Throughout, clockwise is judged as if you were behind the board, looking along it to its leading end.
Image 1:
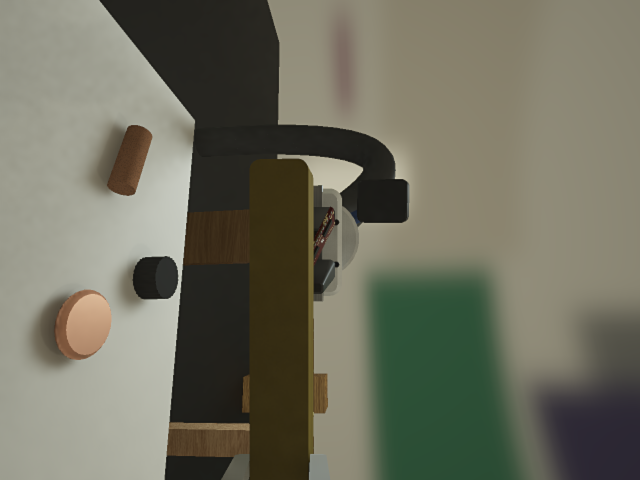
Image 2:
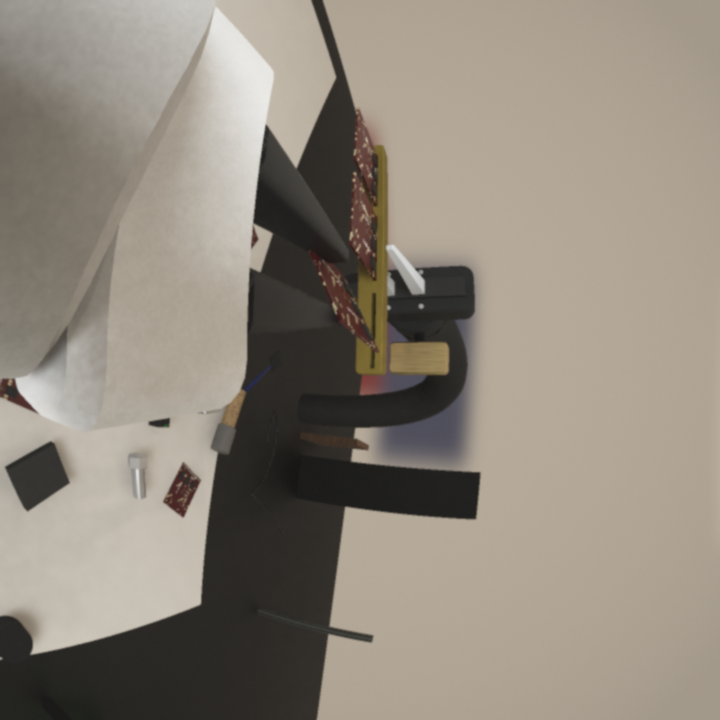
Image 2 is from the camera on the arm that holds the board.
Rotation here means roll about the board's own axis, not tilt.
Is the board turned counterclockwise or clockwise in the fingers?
Counterclockwise
